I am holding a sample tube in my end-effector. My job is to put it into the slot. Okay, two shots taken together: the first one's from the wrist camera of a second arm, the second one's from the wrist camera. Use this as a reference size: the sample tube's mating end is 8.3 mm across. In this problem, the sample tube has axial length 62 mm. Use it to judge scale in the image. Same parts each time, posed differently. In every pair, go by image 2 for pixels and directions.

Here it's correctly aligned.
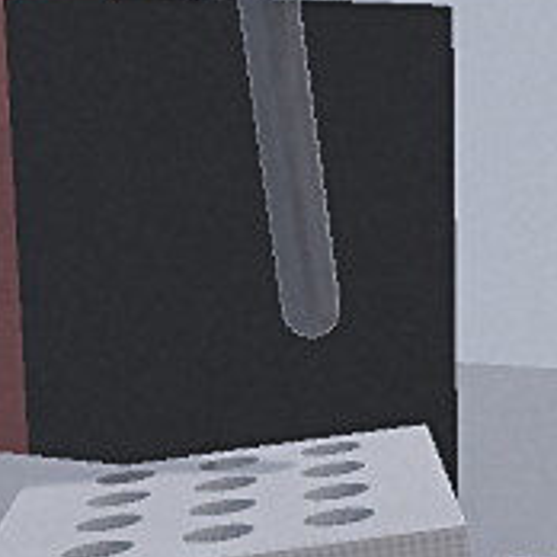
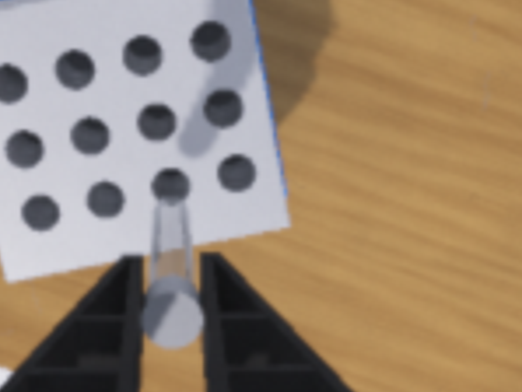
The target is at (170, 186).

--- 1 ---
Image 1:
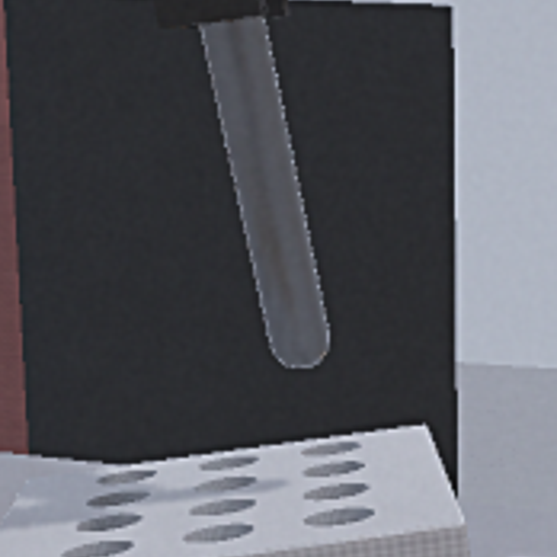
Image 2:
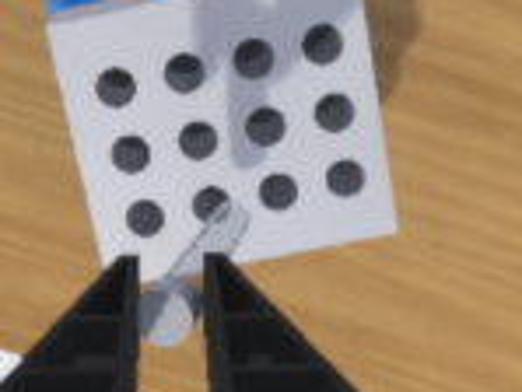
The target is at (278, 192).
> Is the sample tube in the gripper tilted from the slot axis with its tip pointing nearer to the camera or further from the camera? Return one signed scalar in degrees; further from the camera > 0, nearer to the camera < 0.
5
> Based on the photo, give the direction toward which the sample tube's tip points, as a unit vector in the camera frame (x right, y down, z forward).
[0.25, -0.26, 0.93]
